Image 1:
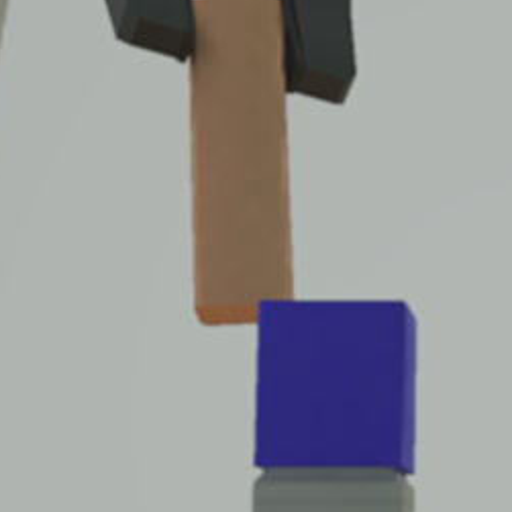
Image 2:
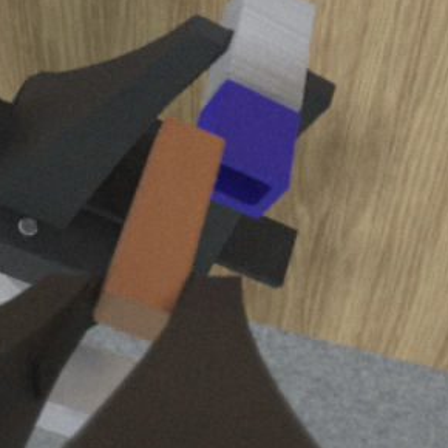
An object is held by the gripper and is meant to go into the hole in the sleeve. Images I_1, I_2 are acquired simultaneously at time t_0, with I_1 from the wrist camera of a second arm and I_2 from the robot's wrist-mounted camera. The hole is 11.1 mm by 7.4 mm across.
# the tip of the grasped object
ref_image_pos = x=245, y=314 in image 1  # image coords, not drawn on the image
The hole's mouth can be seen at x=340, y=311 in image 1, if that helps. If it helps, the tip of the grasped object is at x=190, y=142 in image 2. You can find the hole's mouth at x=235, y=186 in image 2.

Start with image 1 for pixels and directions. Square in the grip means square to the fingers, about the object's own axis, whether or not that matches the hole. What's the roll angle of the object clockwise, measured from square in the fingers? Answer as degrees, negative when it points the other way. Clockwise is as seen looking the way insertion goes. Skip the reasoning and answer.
25

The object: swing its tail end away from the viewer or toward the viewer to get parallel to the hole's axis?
Toward

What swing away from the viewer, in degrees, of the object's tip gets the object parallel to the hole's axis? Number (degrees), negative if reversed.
8

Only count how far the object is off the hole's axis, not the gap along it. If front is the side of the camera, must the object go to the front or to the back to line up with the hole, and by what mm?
To the front, 9 mm.

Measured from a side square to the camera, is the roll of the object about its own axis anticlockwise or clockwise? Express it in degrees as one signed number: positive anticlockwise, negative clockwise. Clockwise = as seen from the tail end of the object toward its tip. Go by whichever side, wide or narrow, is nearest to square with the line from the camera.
-6

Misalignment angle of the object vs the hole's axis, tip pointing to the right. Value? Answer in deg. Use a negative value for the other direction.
4

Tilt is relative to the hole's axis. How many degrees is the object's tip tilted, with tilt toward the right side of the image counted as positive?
4°
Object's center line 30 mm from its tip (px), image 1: x=238, y=76
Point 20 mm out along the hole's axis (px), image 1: x=344, y=133
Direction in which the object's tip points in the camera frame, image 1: [0.09, 0.96, -0.25]
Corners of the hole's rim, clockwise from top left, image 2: x=217, y=162, x=273, y=188, x=253, y=208, x=198, y=184
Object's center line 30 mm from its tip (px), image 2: x=148, y=273
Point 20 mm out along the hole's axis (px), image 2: x=217, y=281
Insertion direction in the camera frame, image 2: [0.10, -0.77, 0.63]
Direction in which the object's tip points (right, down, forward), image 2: [0.11, -0.66, 0.75]
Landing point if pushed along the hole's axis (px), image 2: x=191, y=138
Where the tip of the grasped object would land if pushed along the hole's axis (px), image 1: x=245, y=322

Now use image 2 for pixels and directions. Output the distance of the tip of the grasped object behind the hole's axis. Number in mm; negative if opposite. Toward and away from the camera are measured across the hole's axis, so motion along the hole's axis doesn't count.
-10

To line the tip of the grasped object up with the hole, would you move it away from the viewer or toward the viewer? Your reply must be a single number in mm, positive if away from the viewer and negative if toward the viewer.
10

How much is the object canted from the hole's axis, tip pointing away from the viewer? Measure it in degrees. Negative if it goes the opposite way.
9

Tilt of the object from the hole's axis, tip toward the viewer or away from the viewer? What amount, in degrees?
Away, 9°
